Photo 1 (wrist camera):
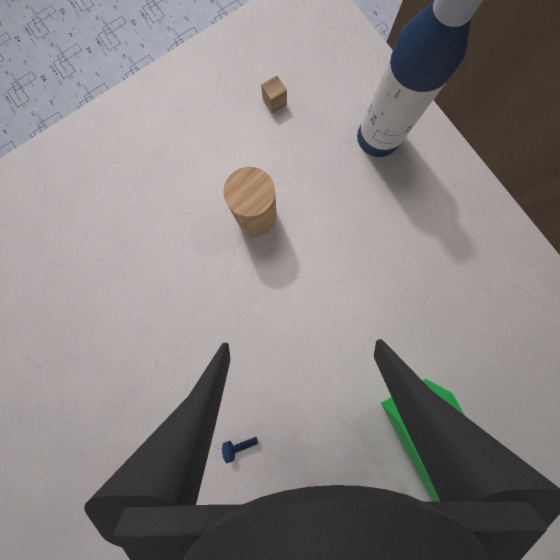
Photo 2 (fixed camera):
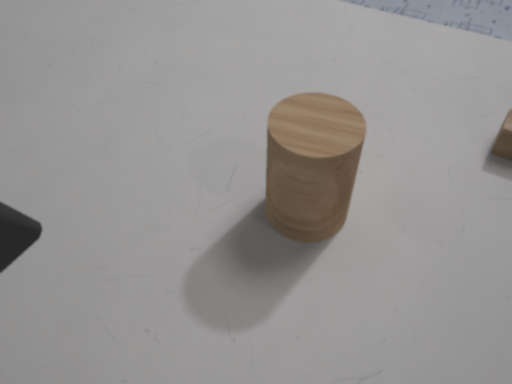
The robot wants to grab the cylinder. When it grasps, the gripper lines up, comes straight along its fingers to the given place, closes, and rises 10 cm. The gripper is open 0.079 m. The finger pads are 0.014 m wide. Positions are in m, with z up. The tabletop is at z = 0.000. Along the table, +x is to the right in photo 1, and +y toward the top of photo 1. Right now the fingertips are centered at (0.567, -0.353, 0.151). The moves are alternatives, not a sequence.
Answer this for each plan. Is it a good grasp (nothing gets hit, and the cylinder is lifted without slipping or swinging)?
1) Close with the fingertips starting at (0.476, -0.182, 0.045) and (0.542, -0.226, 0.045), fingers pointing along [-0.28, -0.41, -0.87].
No
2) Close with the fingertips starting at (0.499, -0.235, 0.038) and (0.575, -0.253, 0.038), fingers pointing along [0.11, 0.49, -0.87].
No
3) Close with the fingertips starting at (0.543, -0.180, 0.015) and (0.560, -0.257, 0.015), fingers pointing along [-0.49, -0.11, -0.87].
No
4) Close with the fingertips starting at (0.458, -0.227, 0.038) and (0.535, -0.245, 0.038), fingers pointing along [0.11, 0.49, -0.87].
No
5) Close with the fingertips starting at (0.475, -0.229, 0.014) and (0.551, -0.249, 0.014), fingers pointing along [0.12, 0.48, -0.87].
No
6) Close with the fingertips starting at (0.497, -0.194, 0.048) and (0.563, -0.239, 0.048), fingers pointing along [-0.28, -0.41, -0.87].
Yes
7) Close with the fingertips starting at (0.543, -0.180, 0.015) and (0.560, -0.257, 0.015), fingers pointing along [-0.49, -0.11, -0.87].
No
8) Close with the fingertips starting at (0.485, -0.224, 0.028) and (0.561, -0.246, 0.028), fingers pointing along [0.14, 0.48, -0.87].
Yes
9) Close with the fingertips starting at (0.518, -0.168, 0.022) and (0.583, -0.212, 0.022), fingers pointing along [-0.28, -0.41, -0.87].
No
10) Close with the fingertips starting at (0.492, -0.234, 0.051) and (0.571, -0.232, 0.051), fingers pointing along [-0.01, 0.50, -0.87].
Yes
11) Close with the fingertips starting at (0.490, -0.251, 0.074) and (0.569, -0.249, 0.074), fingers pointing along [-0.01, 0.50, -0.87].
No
